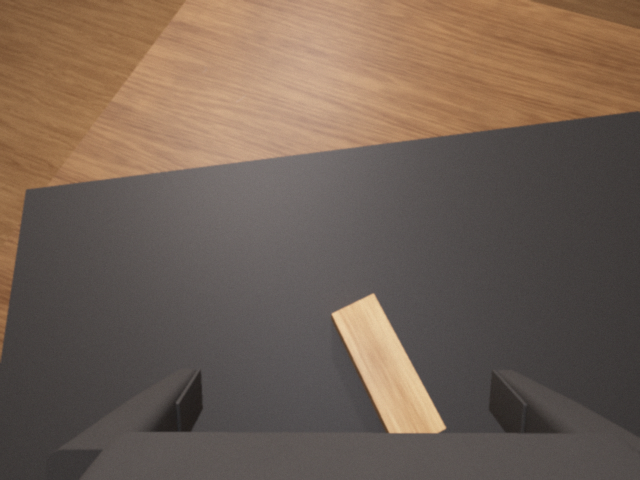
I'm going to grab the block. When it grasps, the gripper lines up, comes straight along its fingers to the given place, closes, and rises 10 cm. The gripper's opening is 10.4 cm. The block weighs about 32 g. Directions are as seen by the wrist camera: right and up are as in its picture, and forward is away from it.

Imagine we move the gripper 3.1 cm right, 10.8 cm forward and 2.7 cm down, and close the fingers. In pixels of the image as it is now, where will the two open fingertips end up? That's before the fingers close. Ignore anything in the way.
(302, 363) and (461, 364)

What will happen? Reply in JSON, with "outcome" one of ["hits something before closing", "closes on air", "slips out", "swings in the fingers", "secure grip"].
{"outcome": "secure grip"}

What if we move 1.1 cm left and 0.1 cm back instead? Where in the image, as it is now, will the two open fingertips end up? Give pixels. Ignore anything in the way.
(171, 390) and (462, 391)

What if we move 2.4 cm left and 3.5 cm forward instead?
(173, 358) and (402, 359)

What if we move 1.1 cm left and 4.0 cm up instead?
(170, 278) and (458, 279)

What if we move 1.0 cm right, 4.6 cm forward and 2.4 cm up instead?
(253, 301) and (467, 302)
